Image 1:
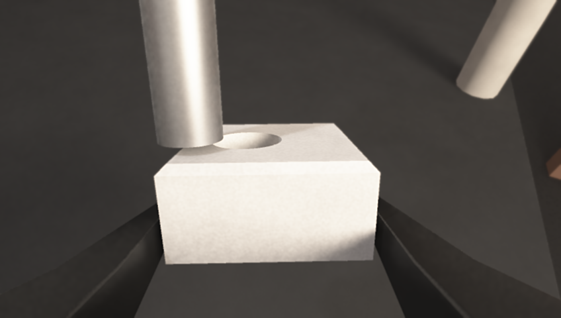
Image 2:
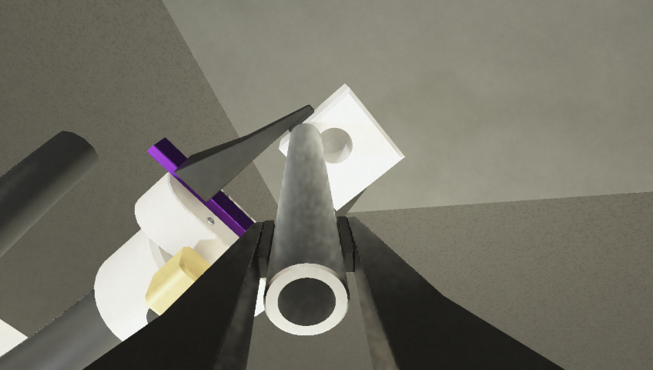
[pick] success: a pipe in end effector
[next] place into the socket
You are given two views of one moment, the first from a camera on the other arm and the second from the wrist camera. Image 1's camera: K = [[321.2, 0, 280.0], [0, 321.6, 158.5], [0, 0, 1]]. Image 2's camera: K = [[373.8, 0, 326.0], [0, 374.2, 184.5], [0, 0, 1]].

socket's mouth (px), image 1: (247, 139)
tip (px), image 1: (191, 139)
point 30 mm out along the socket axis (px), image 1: (241, 18)
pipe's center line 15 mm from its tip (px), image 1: (185, 75)
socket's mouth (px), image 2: (334, 146)
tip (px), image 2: (305, 138)
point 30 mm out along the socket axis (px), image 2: (339, 163)
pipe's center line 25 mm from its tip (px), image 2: (305, 152)
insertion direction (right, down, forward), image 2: [-0.05, -0.35, 0.94]
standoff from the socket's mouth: 2.2 mm
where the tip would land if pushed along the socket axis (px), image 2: (305, 137)
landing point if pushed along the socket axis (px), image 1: (192, 148)

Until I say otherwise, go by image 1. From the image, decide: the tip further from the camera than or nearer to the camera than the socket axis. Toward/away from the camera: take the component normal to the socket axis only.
nearer
